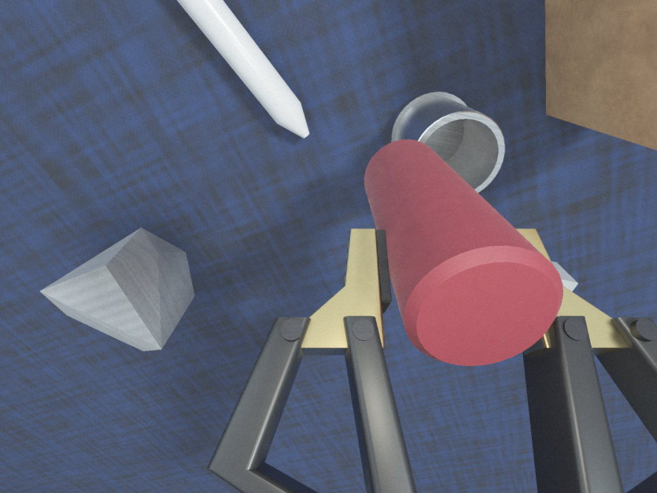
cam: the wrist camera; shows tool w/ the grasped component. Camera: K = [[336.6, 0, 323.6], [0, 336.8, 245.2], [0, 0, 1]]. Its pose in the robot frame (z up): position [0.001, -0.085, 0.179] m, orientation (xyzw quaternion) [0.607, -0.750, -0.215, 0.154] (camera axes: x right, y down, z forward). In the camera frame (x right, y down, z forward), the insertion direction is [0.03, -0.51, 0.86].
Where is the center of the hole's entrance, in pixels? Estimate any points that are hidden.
(457, 159)
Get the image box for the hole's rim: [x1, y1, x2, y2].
[418, 118, 498, 196]
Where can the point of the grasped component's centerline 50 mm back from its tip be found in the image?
(438, 239)
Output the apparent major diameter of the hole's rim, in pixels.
86 px
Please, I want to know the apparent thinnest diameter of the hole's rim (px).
71 px
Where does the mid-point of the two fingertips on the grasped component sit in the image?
(437, 237)
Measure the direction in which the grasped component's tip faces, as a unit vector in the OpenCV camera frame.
[0.00, -0.51, 0.86]
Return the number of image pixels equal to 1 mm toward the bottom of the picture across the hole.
2.6
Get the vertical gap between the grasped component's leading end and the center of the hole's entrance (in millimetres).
2.2 mm
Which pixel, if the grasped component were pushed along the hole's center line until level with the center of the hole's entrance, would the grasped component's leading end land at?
(400, 174)
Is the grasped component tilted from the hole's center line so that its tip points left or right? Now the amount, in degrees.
Left, 2 degrees
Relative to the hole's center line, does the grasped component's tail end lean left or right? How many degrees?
Right, 2 degrees
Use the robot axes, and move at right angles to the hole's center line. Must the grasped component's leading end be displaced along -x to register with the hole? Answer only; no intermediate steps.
No
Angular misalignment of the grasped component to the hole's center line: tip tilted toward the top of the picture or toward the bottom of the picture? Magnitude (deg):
0 degrees
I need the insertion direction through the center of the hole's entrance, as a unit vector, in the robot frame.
[0.00, 0.00, -1.00]
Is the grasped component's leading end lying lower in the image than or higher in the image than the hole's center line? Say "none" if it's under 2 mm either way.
Lower
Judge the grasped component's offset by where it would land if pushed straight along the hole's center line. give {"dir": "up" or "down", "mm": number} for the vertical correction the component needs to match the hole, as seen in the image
{"dir": "up", "mm": 6.3}
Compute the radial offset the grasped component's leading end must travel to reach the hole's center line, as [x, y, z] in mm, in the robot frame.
[1.5, -22.2, 0.0]
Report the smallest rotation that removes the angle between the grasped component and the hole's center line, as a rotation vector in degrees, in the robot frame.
[-2, 0, 0]
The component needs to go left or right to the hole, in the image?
Right
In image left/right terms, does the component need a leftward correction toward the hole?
No
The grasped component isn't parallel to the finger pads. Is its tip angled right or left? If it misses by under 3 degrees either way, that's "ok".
ok
